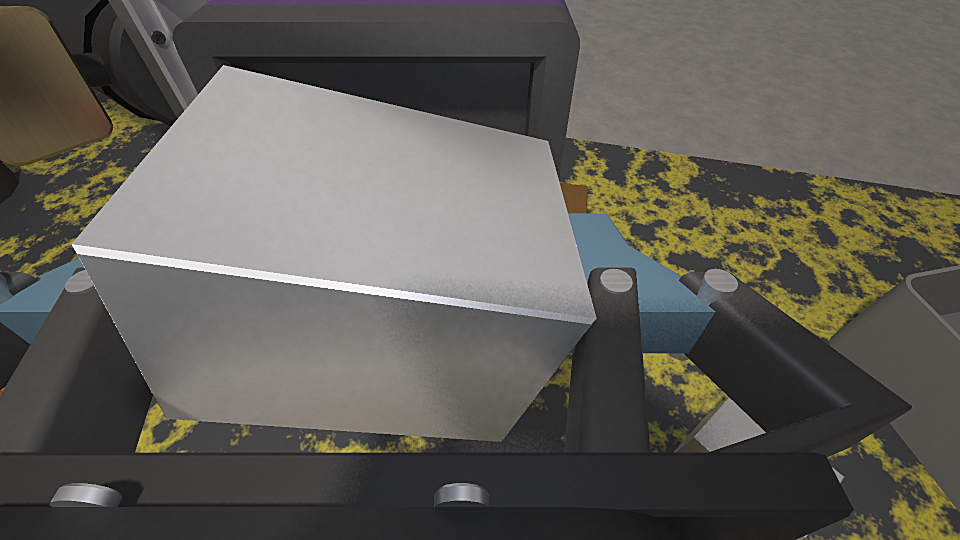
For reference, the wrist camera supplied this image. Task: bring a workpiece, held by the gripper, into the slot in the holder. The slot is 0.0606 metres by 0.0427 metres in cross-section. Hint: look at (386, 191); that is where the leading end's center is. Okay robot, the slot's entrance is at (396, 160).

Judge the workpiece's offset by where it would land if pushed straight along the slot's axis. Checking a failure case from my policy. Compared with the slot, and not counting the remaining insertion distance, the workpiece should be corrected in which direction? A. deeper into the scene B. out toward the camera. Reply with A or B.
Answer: A

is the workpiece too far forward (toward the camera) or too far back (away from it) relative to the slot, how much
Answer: too far forward, 1 mm

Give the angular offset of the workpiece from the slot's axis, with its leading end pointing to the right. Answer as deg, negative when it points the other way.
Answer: -2

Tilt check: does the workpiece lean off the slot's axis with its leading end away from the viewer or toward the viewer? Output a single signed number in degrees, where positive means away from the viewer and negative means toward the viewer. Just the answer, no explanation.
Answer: 1

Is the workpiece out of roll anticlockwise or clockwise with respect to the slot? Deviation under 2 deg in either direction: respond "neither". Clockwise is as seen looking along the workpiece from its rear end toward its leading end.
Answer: Clockwise

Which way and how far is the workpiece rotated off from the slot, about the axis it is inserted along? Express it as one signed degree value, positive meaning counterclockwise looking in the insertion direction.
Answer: -15°

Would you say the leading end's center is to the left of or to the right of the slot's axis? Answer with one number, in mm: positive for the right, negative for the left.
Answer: -1

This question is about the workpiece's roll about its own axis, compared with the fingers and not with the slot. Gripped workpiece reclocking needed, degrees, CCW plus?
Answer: +15°

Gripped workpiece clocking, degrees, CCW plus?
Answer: -15°

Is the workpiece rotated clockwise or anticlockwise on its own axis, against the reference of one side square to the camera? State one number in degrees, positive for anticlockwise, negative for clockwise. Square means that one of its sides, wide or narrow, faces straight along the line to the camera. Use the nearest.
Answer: 1
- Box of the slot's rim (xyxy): [226, 67, 535, 229]
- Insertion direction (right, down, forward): [0.00, -0.73, 0.68]
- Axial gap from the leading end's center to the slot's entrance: 13 mm
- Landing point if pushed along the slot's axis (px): (394, 157)
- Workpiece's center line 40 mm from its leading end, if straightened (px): (347, 355)
